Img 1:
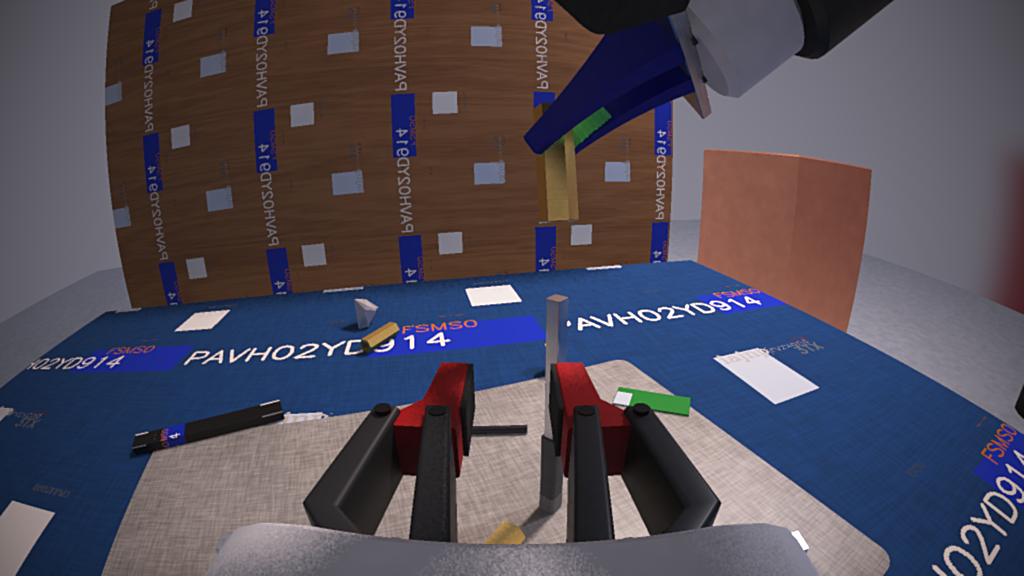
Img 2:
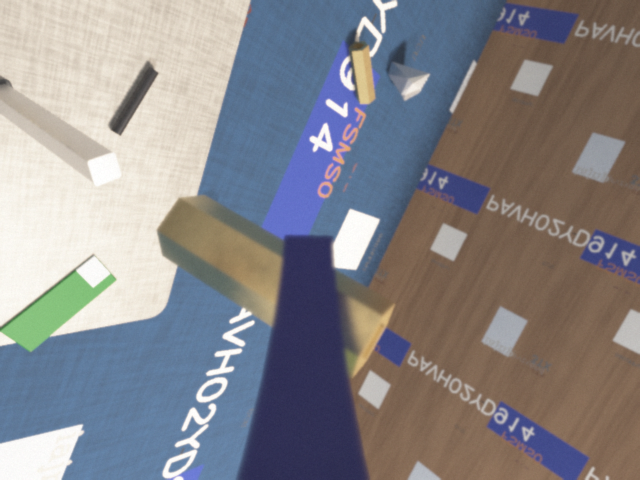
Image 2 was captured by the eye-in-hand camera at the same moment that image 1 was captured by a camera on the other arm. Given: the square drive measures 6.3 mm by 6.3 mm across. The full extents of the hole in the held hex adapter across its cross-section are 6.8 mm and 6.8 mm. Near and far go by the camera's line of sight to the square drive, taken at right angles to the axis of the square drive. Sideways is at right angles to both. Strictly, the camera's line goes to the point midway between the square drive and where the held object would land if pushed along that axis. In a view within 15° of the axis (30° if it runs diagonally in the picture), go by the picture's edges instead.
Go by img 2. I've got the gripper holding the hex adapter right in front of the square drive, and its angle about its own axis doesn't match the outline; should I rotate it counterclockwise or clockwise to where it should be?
Rotate it 34° clockwise.

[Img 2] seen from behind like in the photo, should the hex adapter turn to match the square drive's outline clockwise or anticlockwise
clockwise

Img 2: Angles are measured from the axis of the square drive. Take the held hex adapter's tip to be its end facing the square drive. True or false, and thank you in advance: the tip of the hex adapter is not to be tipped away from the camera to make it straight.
False

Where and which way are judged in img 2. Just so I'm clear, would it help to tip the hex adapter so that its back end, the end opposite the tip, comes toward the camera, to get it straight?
Yes

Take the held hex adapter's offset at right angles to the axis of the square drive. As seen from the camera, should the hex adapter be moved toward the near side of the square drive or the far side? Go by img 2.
near

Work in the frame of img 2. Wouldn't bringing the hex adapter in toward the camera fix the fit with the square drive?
Yes
